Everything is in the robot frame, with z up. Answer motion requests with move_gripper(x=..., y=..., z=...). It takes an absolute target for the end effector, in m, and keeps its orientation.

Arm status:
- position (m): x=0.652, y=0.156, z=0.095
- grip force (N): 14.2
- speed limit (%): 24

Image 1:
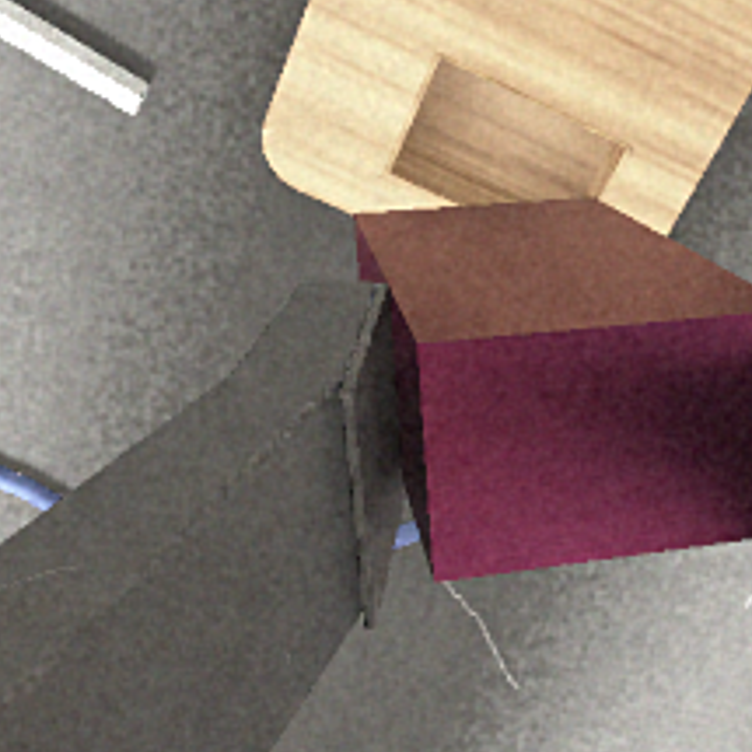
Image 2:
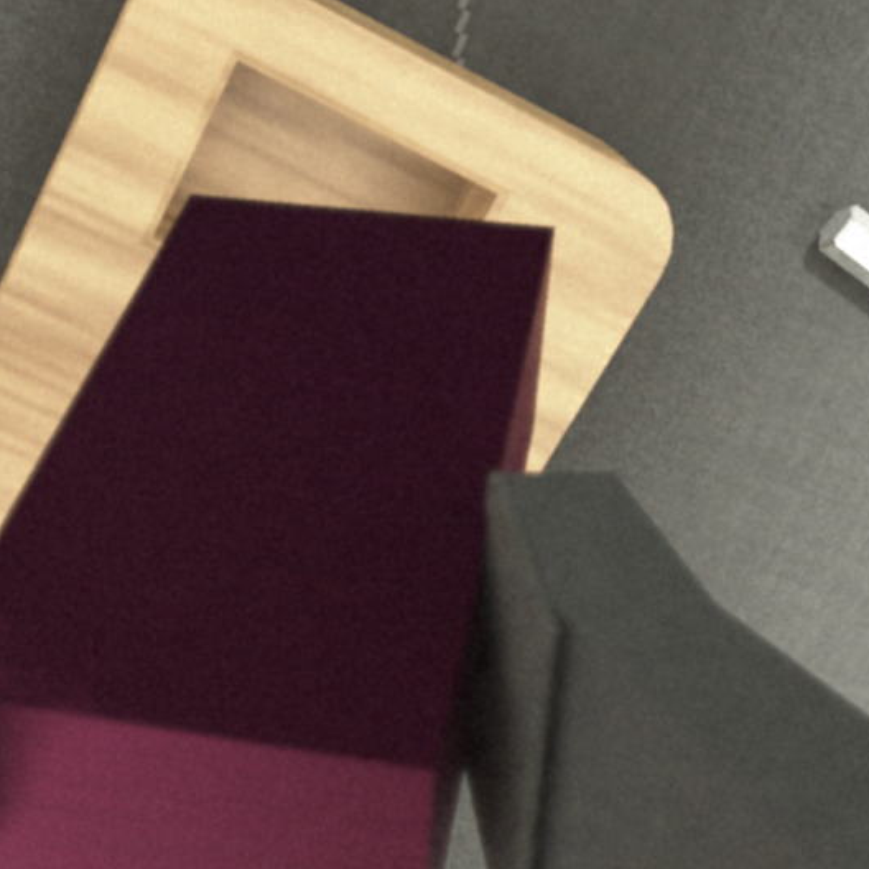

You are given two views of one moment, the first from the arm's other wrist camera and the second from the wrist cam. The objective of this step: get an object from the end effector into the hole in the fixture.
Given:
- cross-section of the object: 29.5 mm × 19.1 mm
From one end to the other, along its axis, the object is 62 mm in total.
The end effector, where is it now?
x=0.652, y=0.156, z=0.095
